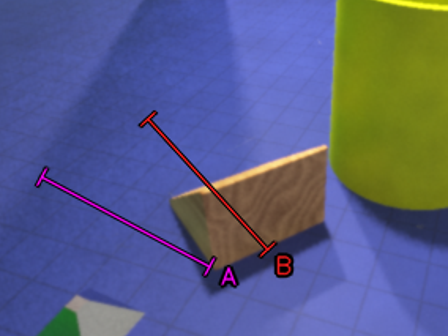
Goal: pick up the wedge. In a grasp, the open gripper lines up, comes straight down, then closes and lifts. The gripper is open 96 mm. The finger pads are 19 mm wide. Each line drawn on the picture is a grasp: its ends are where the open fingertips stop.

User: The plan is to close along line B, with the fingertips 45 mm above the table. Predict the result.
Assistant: The fingers miss it, and close on air.
